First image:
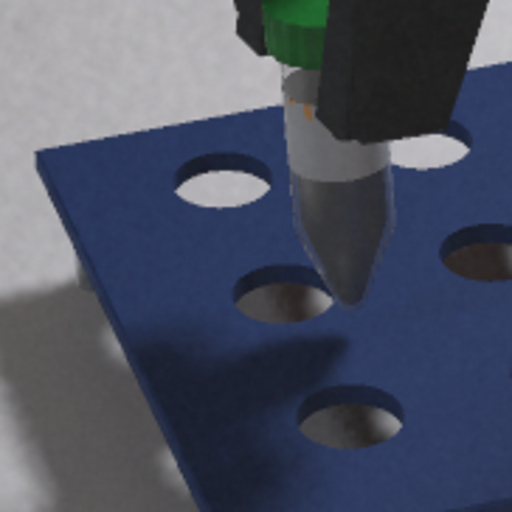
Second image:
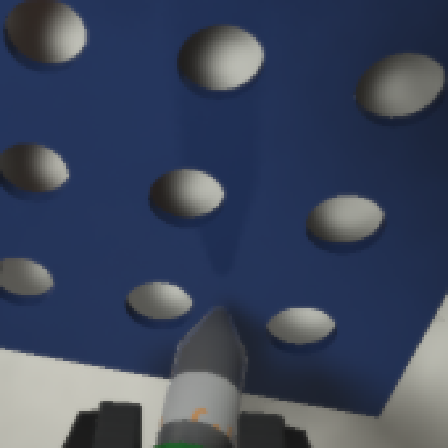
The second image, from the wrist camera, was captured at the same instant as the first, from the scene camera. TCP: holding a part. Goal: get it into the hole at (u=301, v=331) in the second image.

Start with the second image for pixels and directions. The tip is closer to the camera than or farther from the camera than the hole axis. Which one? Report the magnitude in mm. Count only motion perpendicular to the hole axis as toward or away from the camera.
8.8 mm closer
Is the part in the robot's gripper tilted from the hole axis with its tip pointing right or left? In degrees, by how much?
7 deg right
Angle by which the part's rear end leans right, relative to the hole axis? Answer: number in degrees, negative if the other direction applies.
-7
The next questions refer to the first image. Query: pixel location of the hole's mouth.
(350, 416)
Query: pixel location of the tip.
(352, 305)
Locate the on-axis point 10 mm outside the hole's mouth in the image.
(348, 341)
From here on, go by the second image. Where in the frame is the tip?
(220, 311)
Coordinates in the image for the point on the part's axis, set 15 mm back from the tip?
(207, 377)
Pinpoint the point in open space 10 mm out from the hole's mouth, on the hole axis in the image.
(303, 375)
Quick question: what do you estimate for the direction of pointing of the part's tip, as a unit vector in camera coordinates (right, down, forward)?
[0.29, -0.65, 0.71]
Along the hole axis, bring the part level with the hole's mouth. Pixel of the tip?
(220, 296)
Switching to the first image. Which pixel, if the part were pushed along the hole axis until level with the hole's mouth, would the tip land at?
(352, 331)
